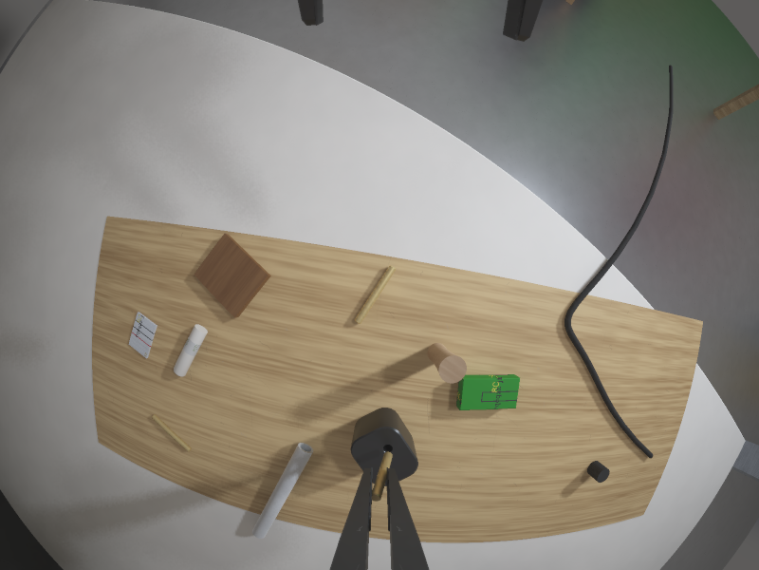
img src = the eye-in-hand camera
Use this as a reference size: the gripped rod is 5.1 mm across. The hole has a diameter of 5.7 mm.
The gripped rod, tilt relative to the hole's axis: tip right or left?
right
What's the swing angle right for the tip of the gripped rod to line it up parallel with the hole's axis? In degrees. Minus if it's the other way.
-9
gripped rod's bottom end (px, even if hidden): (388, 455)
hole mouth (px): (387, 448)
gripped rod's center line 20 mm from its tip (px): (383, 472)
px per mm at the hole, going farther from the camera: 1.4
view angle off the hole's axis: 28°
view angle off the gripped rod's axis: 30°
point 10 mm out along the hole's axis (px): (388, 456)
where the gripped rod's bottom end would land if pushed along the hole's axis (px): (387, 447)
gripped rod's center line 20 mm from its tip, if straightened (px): (389, 472)
